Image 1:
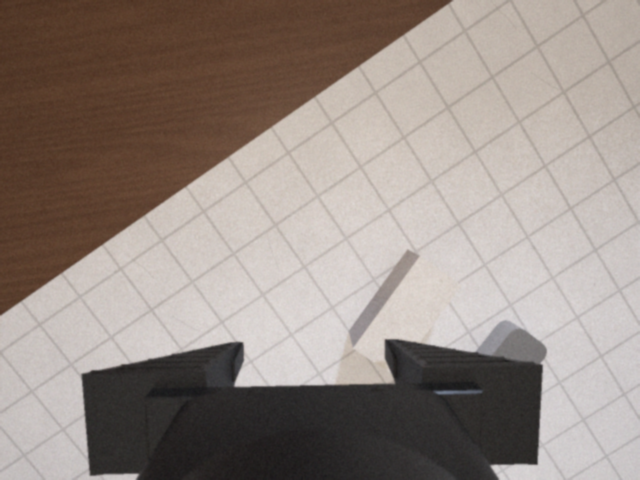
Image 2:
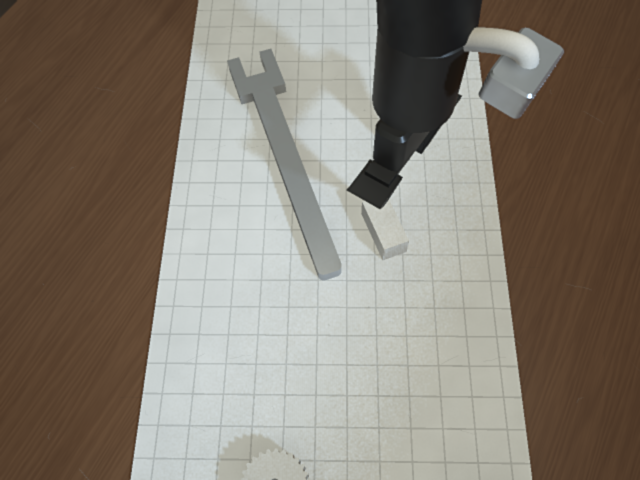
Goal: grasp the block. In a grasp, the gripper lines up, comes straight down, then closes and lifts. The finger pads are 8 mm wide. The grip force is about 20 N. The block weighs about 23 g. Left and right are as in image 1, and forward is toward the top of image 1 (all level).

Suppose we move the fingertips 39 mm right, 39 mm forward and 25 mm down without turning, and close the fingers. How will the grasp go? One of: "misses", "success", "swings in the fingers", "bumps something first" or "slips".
slips

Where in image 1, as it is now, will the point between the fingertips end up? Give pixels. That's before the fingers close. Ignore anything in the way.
[397, 247]
